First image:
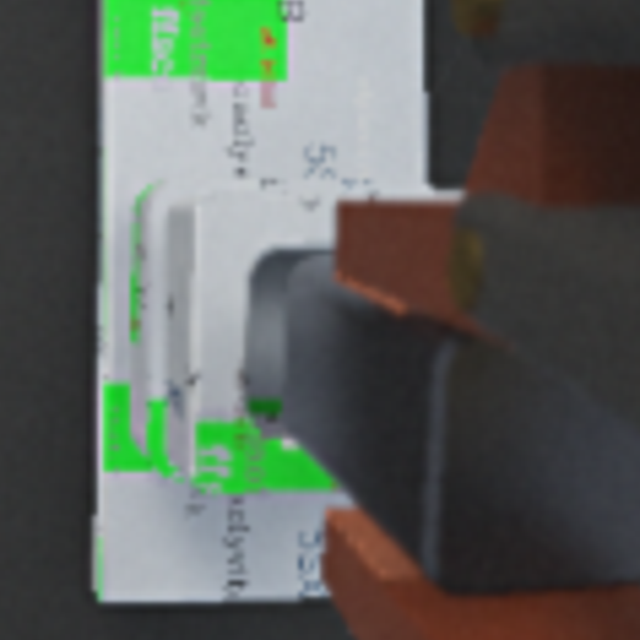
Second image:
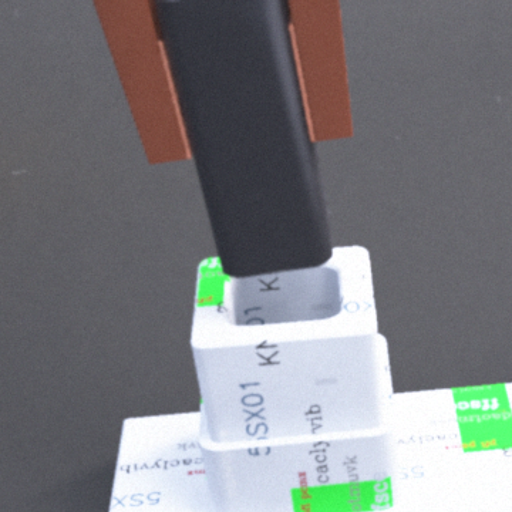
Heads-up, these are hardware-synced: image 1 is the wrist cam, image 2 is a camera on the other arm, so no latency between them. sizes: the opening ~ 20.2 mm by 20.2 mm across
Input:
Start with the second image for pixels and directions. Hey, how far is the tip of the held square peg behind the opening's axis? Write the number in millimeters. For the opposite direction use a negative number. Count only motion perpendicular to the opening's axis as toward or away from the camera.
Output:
-1.1
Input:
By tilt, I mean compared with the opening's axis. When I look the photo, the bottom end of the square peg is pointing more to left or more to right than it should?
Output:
right
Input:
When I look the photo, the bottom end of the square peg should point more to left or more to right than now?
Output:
left
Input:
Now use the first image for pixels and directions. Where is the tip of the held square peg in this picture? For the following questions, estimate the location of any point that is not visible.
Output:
[377, 350]
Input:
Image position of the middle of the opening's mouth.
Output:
[342, 344]
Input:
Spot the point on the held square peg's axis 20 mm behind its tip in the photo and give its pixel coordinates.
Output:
[438, 387]
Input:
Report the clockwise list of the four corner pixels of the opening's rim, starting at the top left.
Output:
[249, 248], [433, 248], [430, 436], [247, 441]
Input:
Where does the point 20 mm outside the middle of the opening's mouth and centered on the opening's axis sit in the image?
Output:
[396, 362]
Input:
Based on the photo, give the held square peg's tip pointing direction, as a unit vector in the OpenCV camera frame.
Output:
[0.00, -0.04, 1.00]
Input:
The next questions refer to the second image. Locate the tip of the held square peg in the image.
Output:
[278, 248]
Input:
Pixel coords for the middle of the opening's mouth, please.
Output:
[284, 293]
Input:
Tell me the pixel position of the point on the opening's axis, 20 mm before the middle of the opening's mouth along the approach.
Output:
[270, 193]
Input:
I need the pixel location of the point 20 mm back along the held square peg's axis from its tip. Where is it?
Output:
[255, 143]
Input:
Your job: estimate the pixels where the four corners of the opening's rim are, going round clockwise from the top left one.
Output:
[229, 270], [337, 261], [341, 316], [226, 326]
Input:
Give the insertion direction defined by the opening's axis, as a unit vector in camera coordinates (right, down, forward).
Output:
[0.00, 0.81, 0.59]
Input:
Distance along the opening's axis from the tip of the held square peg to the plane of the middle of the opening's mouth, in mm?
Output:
9.7 mm
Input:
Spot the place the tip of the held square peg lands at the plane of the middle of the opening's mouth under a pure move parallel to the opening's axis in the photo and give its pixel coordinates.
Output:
[284, 295]
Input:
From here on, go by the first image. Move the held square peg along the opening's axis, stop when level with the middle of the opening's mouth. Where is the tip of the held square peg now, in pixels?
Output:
[352, 342]
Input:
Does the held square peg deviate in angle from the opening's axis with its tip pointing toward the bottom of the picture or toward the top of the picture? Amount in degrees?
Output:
4.1° up
